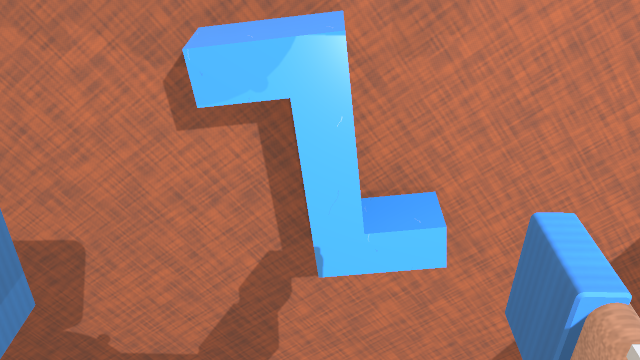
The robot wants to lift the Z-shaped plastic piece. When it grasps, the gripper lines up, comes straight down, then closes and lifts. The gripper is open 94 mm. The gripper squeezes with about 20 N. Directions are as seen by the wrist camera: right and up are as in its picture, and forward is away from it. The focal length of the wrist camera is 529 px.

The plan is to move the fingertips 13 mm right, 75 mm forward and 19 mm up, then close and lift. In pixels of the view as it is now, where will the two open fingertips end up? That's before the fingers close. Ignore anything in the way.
(188, 166) and (472, 171)

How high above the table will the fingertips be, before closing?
26 mm

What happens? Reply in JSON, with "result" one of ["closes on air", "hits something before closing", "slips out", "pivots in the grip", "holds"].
{"result": "closes on air"}

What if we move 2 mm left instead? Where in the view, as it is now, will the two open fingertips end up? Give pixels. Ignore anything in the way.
(11, 257) and (507, 266)

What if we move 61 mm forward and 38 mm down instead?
(133, 351) and (441, 357)

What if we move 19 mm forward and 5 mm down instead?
(67, 267) and (484, 275)
